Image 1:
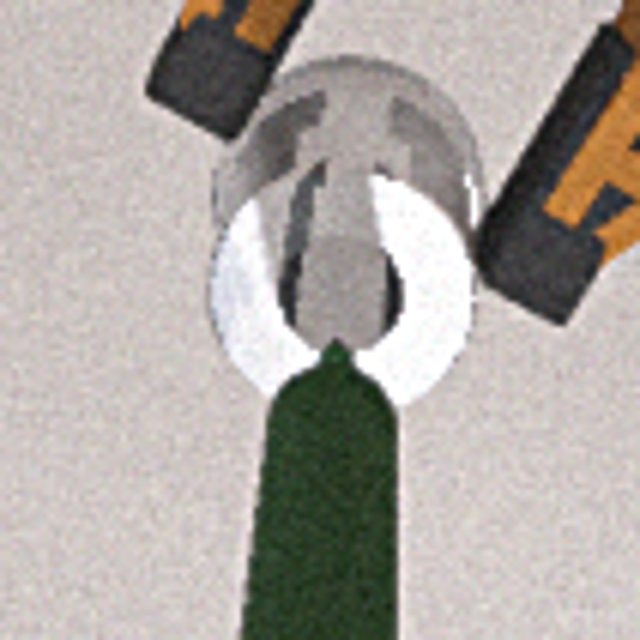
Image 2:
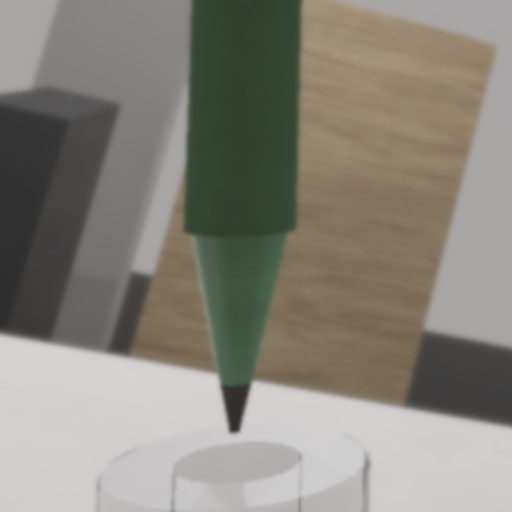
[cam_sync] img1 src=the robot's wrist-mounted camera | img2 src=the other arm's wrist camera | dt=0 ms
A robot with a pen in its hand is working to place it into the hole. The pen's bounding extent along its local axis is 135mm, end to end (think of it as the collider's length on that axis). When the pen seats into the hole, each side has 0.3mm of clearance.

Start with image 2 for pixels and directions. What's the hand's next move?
Shift the pen 3.7 mm toward the camera. Then slide it straight in.

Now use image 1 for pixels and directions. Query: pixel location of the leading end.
(336,343)

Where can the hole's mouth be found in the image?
(341,296)

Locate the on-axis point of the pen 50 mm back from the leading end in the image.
(321,607)

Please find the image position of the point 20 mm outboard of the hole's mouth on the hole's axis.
(334,384)

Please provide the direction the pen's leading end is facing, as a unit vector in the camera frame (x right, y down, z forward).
[0.00, -0.40, 0.92]

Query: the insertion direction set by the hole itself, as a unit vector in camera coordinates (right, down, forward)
[0.01, -0.41, 0.91]

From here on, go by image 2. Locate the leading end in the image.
(234,432)

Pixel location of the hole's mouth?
(238,461)

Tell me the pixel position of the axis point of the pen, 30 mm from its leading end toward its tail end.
(244,101)

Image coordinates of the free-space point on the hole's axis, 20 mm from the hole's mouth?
(246,228)

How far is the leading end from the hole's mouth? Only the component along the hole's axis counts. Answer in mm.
1.4 mm

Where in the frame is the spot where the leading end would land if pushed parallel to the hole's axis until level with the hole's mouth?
(234,448)

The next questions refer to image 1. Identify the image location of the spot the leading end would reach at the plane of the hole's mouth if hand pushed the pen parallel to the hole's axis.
(337,337)
